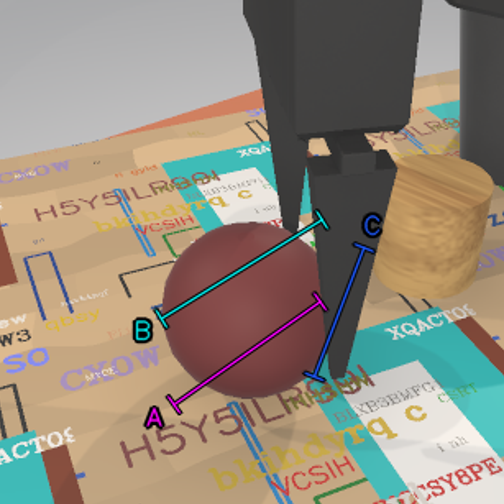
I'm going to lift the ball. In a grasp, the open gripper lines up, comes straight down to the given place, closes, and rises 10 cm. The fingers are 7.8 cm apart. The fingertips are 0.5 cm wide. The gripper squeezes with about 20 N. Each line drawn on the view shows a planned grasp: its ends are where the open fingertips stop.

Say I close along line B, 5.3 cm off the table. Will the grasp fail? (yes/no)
yes
